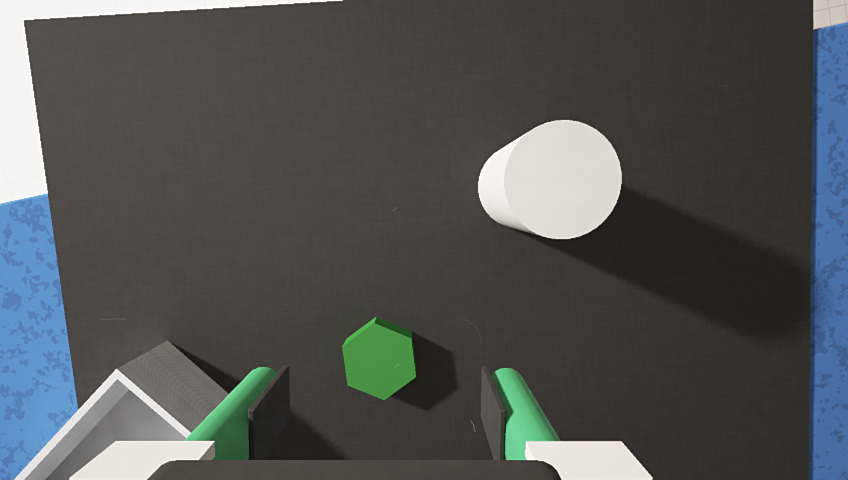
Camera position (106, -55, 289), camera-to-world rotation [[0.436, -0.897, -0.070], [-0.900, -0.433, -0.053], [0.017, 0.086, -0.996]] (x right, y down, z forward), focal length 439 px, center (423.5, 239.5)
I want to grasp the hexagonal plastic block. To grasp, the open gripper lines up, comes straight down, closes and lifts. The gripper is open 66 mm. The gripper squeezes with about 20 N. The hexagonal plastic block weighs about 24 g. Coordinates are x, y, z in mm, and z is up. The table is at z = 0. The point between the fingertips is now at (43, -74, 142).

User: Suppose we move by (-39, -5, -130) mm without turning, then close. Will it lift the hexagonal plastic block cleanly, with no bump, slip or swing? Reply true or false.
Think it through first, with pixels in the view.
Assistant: Open fingertips: (329, 361) and (431, 361)
Their height above the table: 12 mm
Way in: clear.
The fingers overlap it by 4 mm from their tips.
Width at the pads: 46 mm
Once gripped, the pads press on it head-on.
Weight: about 24 g
Center of mass: (380, 357), 1 mm horizontally from the middle of where it's gripped
The pads can hold that.
Answer: true
